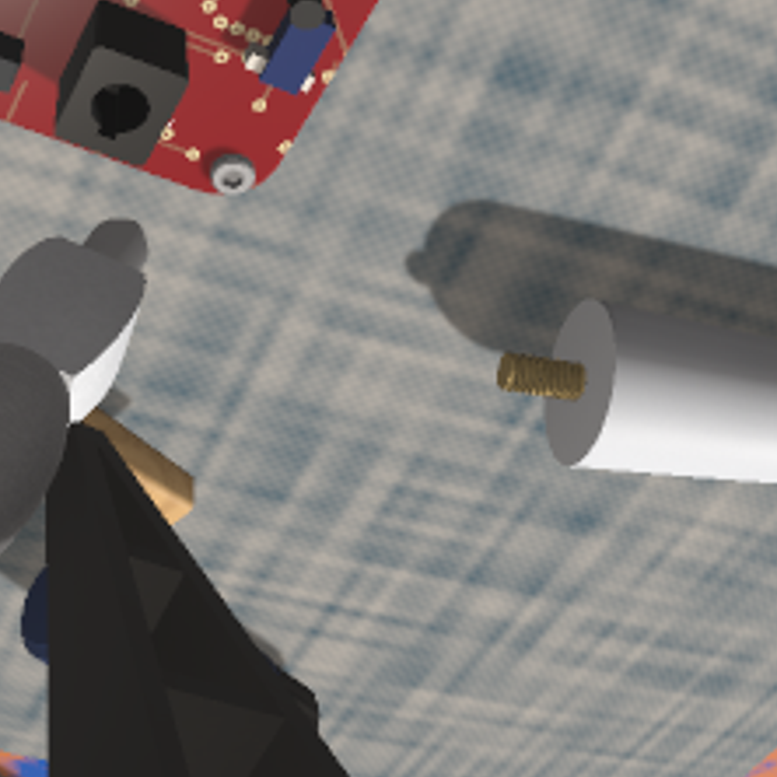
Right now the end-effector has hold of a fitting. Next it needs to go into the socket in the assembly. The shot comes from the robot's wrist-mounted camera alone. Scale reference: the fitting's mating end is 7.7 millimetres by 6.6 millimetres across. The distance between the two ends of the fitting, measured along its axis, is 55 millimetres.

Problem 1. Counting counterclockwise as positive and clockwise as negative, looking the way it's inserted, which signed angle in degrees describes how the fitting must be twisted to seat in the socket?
-10°
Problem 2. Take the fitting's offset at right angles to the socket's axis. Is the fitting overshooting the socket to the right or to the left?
right
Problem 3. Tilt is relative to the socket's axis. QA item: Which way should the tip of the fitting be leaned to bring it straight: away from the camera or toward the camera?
The tip should be leaned 8° toward the camera.
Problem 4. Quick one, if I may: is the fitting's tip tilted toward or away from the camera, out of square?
Away
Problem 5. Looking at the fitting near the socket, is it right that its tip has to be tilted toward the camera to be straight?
Yes
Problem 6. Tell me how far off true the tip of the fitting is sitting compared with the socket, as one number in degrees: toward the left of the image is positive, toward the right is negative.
-19°
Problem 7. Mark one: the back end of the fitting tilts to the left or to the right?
left
